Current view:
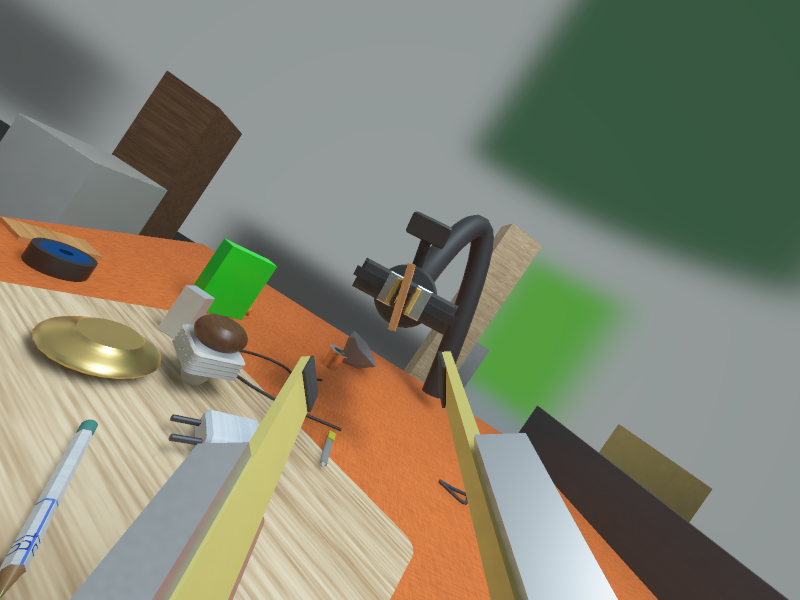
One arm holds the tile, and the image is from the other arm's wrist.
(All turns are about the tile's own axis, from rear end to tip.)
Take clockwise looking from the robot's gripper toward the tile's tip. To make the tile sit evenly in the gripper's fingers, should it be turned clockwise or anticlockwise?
anticlockwise
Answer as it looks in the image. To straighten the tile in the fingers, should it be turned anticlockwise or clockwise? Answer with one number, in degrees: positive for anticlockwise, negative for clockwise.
-11.1
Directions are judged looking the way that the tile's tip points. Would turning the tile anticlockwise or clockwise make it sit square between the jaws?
anticlockwise
